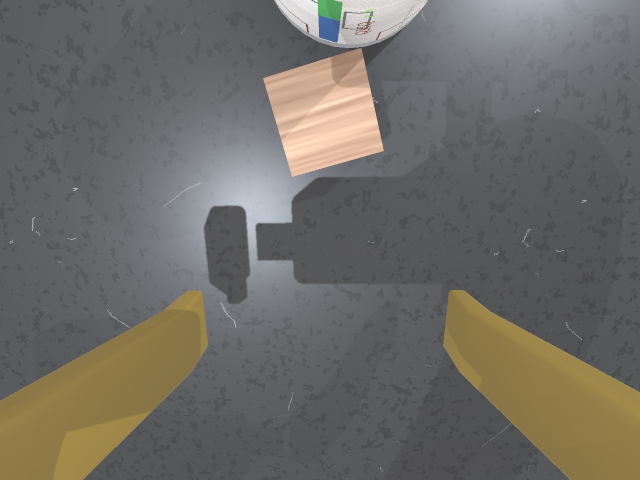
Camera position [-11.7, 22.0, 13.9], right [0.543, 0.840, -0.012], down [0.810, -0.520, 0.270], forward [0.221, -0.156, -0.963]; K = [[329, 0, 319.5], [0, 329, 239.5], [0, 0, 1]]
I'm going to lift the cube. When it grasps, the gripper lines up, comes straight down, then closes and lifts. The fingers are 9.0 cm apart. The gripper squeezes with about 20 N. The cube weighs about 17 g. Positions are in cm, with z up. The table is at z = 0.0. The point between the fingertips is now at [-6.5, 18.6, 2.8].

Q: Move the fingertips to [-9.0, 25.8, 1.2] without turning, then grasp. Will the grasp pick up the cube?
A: No
